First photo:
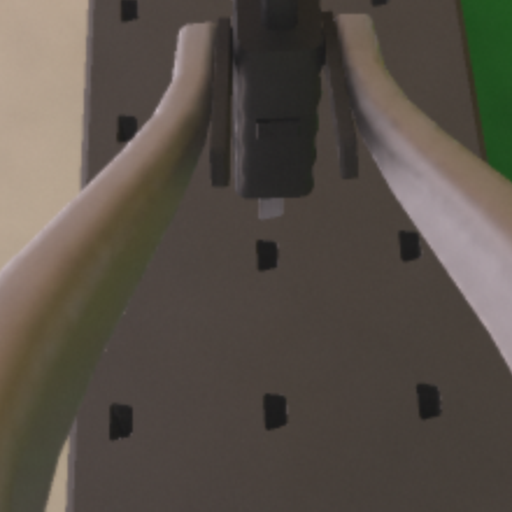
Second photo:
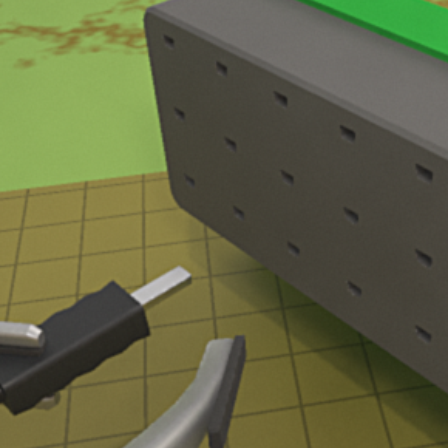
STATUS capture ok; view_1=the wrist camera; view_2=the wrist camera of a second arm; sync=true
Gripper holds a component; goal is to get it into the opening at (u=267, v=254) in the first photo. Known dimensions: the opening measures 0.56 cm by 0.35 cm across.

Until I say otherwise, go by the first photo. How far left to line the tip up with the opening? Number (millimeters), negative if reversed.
1
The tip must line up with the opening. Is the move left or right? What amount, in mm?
left, 1 mm
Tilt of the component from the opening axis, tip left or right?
left
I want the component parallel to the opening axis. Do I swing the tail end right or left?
left
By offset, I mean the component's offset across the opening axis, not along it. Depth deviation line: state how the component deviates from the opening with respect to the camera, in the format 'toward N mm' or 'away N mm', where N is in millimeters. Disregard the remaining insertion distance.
toward 12 mm
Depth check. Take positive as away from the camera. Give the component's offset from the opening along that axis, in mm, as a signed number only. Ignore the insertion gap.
-12
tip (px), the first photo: (270,202)
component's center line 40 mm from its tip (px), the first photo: (276,49)
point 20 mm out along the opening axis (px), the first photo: (262,200)
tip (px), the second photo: (186,275)
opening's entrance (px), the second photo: (351,216)
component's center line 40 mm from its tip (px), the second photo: (37,363)
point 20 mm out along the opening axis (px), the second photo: (291,249)
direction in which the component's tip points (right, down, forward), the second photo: [0.73, -0.44, 0.52]
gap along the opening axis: 43 mm
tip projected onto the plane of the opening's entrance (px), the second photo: (320,202)
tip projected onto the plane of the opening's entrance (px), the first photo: (280,323)
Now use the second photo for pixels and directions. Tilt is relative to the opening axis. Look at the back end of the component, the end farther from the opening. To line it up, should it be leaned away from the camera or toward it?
Toward it
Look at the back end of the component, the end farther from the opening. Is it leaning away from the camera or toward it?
Away
